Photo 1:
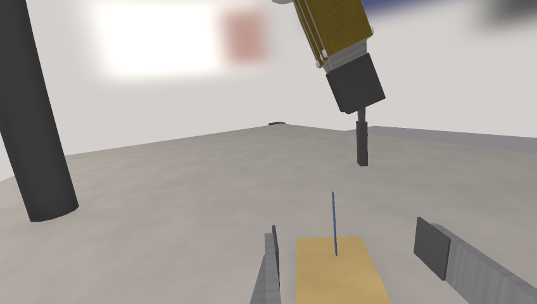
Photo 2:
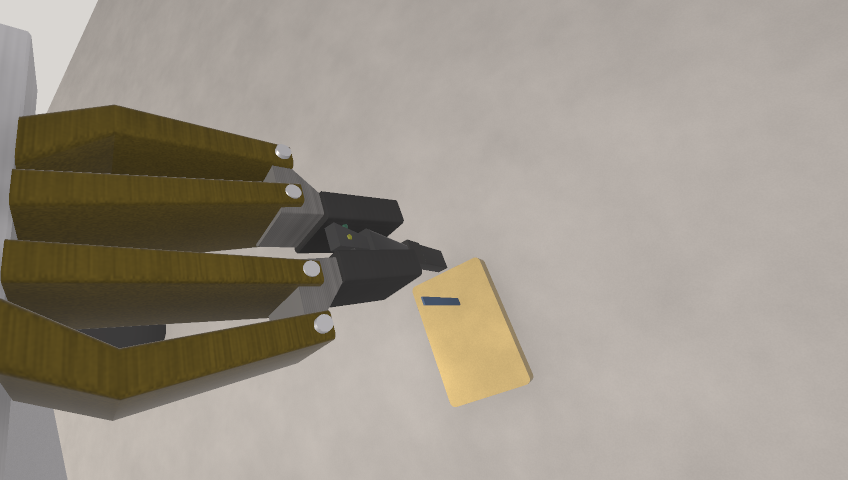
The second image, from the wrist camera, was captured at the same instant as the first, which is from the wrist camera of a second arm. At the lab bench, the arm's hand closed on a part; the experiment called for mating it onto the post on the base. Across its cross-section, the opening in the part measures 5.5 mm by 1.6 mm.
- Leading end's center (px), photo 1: [362, 164]
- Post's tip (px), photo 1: [332, 192]
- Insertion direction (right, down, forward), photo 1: [0.11, 0.97, 0.21]
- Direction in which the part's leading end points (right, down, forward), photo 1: [0.11, 0.97, 0.22]
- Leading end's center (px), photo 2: [439, 261]
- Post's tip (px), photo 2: [423, 301]
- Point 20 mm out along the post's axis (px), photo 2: [404, 300]
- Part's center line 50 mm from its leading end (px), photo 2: [383, 248]
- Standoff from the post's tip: 17.5 mm
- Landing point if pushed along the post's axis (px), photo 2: [453, 265]
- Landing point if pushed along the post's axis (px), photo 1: [363, 185]

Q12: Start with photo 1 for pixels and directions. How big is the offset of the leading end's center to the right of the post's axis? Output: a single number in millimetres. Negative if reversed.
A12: 22.4

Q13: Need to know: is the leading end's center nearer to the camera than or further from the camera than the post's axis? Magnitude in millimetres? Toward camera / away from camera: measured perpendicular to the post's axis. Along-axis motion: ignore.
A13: Further, 15.3 mm

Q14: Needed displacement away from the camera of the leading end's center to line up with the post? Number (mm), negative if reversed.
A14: -15.3
